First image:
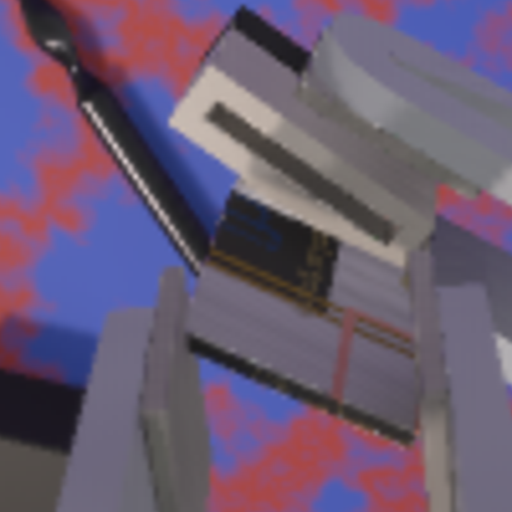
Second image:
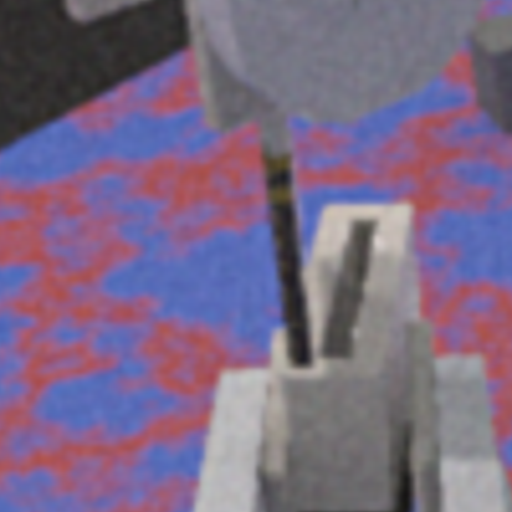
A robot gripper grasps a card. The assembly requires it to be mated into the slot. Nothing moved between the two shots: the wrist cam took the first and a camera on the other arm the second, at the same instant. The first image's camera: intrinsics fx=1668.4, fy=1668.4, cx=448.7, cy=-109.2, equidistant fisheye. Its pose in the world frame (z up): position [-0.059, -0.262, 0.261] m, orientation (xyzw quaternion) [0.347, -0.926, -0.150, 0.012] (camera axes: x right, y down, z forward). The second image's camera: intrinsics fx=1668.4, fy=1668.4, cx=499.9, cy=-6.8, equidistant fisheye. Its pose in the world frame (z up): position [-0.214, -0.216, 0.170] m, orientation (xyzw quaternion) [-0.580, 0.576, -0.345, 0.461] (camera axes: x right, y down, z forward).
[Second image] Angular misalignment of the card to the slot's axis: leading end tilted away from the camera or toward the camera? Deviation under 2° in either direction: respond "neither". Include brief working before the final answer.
Leading end at (296, 293)
10 mm back along its center line: (283, 187)
If it were straight, that would be at (283, 187)
The difference has a component of 0.6 px toward the camera
At about 5.36 px/mm, that's 0.6 / 5.36 = 0.1 mm
Its back end leans asin(0.1 / 10) = 1° that way, so its leading end points away from the camera
Answer: neither
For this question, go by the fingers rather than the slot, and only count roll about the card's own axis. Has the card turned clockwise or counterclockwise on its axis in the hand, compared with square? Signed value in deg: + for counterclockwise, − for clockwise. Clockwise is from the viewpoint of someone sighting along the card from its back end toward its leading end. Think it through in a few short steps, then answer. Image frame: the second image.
Across its leading end, its midline runs from (283, 294) to (308, 291)
Square in the fingers, that would run from (285, 297) to (306, 288)
So it's rolled about 30° clockwise
Answer: -30
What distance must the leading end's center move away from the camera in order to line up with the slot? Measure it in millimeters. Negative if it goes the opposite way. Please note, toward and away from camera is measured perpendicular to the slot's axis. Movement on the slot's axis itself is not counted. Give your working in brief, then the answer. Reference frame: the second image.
The second image: leading end at (296, 293), slot at (349, 282)
The first image: leading end at (329, 242), slot at (301, 174)
Let g be the gap along the axis, d the offset away from the second image's camera, and s the offset to the right in the second image
s ≈ -4.7 mm
In the second image it looks -0.4 mm out along the axis: 0.87 g + 0.49 d + 0.01 s = -0.4
In the first image it looks 5.0 mm across the axis (right is positive): -0.99 d + 0.16 s = 5.0
Solving: g = 2.9 mm, d = -5.8 mm
Answer: 5.8
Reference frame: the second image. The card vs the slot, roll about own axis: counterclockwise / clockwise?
Counterclockwise
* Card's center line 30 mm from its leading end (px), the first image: (299, 380)
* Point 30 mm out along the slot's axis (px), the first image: (264, 298)
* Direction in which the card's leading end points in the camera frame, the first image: [0.02, -0.23, 0.97]
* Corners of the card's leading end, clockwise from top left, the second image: (279, 227), (302, 225), (316, 368), (289, 371)
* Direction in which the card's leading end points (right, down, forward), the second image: [0.05, 0.93, 0.35]
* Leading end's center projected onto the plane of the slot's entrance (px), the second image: (299, 321)
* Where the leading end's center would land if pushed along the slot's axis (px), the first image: (331, 232)
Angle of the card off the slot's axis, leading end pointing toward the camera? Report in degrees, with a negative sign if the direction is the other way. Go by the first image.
0
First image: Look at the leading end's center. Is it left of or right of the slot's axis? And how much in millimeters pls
Right, 4.8 mm
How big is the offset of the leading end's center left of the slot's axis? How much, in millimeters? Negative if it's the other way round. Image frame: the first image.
-4.8
